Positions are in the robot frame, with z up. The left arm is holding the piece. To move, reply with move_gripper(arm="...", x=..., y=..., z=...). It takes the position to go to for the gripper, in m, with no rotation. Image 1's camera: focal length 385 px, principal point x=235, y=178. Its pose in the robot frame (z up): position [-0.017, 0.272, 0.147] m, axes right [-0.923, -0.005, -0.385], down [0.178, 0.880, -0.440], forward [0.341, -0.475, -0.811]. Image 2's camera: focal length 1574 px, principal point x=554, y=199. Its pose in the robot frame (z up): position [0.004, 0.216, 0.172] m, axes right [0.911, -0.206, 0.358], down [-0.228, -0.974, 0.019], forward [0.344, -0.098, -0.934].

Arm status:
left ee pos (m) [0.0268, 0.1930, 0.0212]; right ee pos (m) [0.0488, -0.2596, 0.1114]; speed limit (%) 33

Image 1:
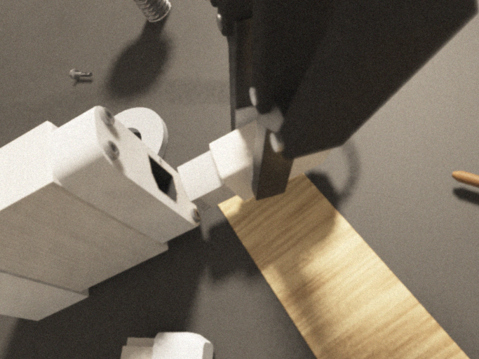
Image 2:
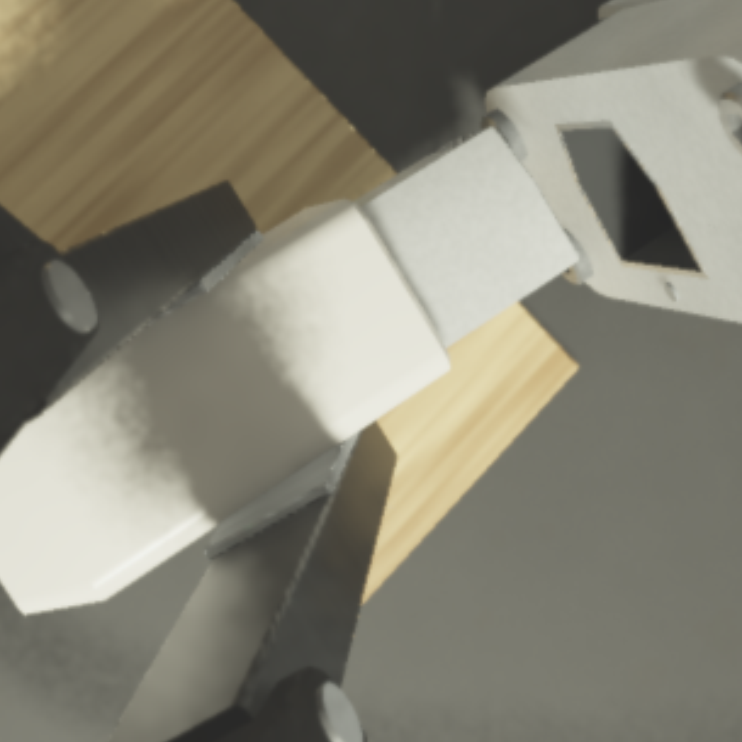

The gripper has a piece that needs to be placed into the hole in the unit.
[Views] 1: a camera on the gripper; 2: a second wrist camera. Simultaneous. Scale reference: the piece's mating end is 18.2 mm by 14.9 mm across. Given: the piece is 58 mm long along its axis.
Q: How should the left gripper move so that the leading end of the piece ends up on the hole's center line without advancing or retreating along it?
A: move_gripper(arm="left", x=0.0280, y=0.1892, z=0.0307)
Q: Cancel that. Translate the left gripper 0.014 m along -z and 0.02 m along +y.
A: move_gripper(arm="left", x=0.0268, y=0.2130, z=0.0072)
